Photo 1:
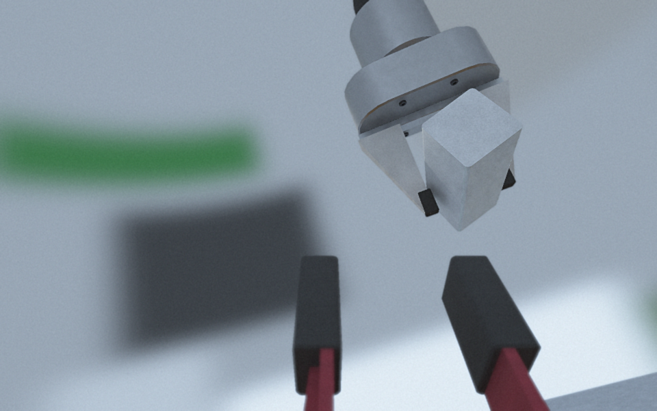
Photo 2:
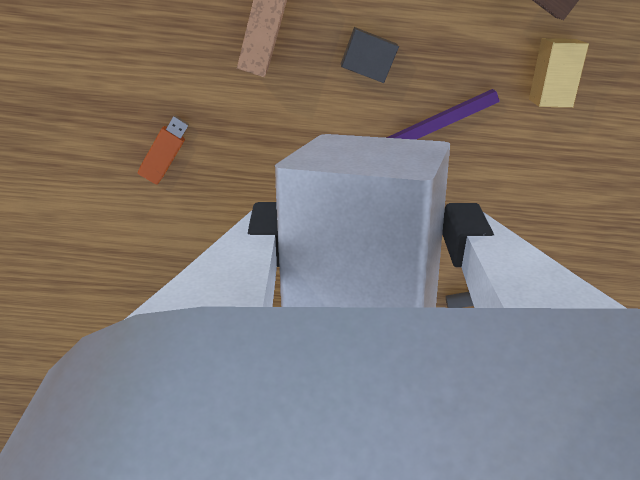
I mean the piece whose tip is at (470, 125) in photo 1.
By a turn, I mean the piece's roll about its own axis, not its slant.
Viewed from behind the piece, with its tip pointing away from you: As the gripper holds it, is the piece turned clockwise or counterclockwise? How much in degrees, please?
Clockwise, 18°
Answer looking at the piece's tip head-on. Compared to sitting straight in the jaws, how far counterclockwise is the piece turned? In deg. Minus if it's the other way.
+18
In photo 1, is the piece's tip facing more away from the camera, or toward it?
Toward
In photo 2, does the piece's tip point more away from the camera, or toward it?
Away
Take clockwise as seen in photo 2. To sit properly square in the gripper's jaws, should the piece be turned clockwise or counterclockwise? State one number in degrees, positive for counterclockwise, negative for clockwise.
+18
